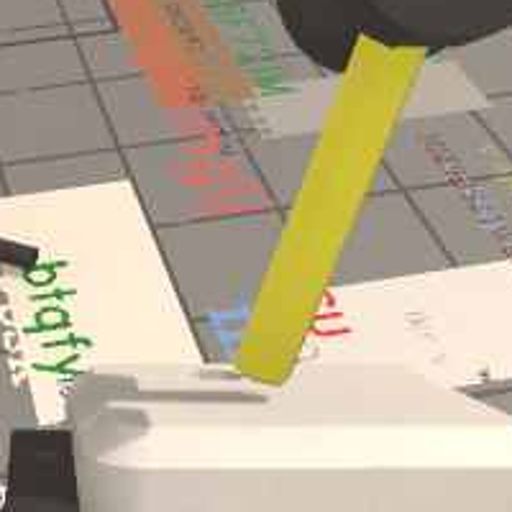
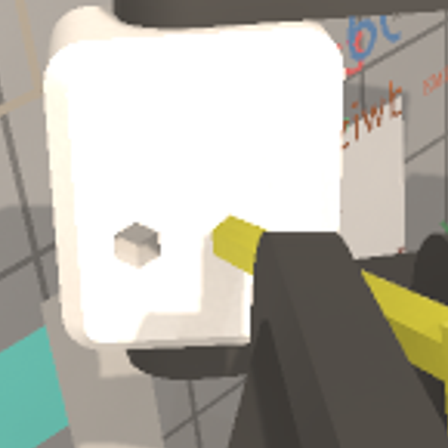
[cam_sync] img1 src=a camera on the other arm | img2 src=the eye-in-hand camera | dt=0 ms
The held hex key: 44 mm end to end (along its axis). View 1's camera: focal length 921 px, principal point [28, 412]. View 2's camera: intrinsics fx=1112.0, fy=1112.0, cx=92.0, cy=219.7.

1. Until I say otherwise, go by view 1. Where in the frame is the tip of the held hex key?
[259, 373]

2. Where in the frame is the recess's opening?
[218, 375]

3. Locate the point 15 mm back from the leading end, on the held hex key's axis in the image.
[338, 179]

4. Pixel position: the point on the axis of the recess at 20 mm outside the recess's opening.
[230, 129]

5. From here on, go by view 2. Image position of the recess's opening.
[137, 245]

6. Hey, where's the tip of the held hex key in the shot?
[231, 238]

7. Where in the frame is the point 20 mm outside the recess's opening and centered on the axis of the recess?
[145, 352]

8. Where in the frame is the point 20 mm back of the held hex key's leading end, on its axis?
[323, 282]

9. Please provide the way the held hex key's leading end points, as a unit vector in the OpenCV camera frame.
[-0.23, -0.15, 0.96]

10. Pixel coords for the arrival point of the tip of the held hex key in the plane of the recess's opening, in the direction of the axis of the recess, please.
[229, 230]

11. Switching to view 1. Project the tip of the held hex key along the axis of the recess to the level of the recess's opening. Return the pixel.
[258, 398]

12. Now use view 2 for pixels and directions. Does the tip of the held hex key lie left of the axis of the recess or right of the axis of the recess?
right

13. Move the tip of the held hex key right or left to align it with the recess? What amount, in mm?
left, 9 mm

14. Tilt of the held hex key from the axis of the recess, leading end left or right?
left

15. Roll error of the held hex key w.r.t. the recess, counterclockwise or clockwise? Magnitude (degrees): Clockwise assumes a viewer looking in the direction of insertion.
counterclockwise, 3°

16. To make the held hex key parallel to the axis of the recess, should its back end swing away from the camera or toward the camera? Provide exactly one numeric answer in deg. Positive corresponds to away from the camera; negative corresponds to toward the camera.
12

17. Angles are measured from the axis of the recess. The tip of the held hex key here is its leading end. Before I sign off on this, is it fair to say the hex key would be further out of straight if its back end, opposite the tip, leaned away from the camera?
No

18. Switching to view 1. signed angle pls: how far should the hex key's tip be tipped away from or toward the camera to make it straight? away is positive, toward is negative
-11°
